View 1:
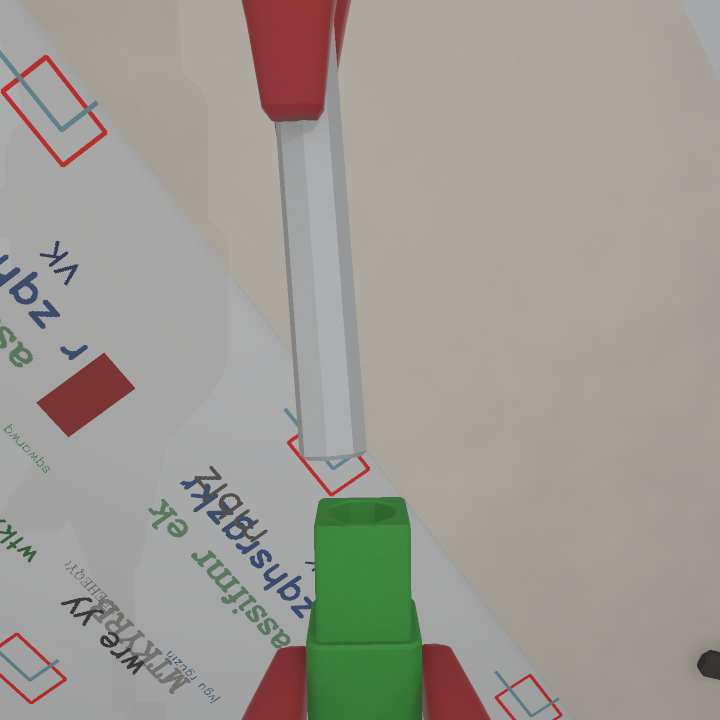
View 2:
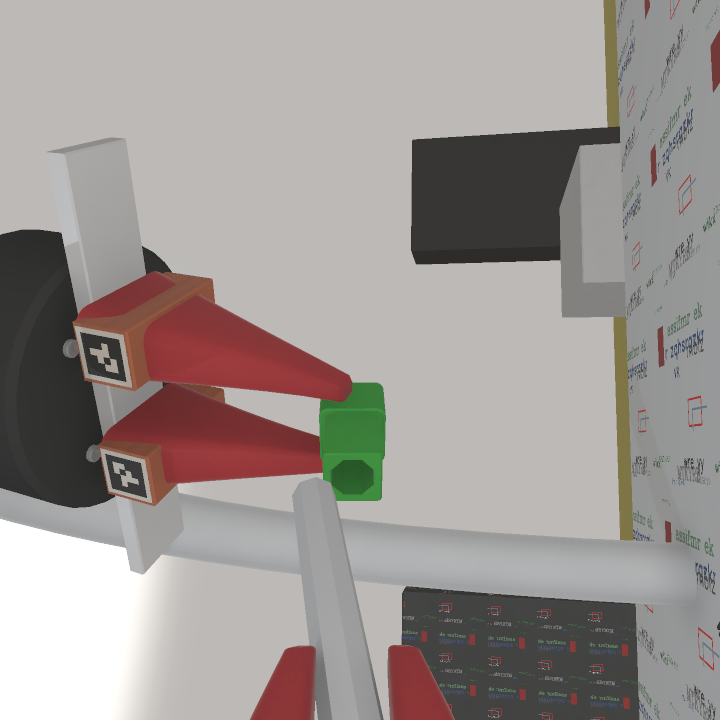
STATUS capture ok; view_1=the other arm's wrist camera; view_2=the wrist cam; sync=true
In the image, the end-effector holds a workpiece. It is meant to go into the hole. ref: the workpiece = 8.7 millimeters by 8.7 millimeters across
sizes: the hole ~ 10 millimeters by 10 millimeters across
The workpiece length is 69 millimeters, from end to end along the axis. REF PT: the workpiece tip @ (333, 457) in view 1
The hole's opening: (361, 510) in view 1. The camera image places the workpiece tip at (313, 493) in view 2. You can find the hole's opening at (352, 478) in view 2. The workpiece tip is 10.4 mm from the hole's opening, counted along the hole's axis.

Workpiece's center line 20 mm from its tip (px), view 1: (322, 314)
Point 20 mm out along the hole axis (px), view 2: (352, 537)
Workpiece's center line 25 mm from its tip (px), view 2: (326, 572)
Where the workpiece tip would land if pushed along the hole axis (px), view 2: (315, 465)
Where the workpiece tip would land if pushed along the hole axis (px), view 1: (334, 530)

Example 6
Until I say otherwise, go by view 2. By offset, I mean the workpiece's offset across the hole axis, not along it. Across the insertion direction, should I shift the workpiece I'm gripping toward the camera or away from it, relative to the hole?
I should shift it away from the camera.

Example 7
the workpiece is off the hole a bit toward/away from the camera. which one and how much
toward, 3 mm

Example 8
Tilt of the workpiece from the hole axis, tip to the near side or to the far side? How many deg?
4° to the far side

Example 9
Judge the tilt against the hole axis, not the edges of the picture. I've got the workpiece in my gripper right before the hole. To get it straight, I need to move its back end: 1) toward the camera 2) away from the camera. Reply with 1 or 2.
2

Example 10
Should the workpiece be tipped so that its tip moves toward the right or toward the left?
Its tip should move toward the right.

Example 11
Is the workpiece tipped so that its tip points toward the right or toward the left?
Its tip points toward the left.
